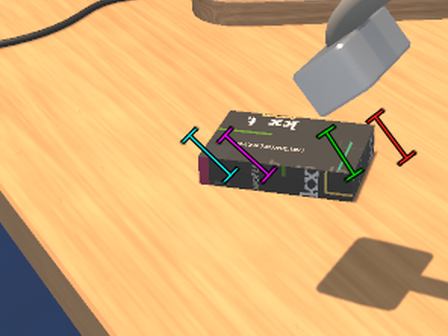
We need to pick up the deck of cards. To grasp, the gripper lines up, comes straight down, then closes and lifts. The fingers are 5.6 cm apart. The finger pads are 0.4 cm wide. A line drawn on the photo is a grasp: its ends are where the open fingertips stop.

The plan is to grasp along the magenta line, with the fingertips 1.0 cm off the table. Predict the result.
A finger hits the deck of cards on the way in.
